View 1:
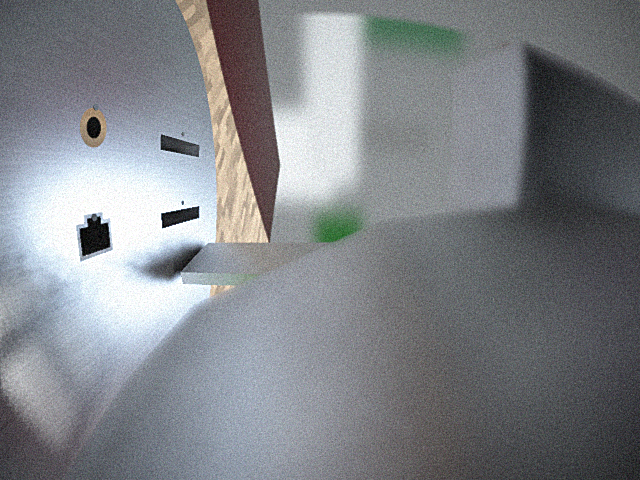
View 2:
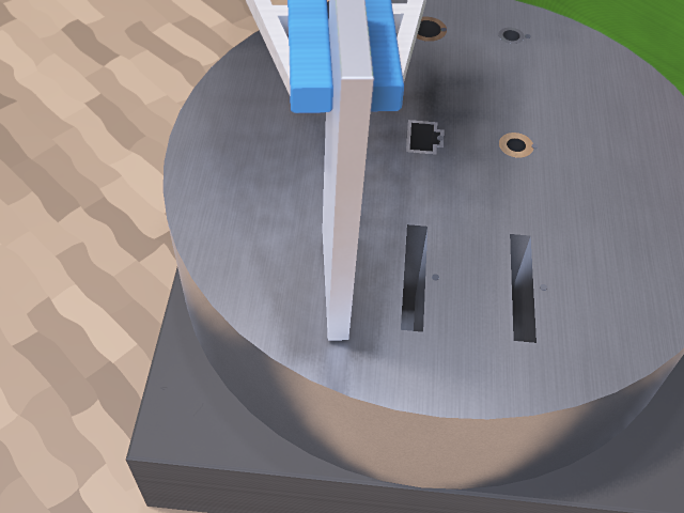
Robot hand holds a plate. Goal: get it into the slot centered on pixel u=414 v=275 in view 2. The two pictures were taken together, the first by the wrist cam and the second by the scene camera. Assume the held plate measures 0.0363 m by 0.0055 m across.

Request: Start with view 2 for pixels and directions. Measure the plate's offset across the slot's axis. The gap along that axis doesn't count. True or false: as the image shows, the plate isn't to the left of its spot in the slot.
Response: False
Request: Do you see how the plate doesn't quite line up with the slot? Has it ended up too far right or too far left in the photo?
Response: It's ended up too far left.
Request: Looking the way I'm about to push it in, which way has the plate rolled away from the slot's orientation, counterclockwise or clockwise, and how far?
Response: Counterclockwise, 9°.
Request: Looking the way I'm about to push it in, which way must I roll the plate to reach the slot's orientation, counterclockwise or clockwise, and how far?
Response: Clockwise, 9°.
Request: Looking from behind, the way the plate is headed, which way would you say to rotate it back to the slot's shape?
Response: Clockwise.
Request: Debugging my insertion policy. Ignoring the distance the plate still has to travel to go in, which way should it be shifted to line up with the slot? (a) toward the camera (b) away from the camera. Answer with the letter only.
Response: b
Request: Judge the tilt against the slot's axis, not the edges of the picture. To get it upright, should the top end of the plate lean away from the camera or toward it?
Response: away
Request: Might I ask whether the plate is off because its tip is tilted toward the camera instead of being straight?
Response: No
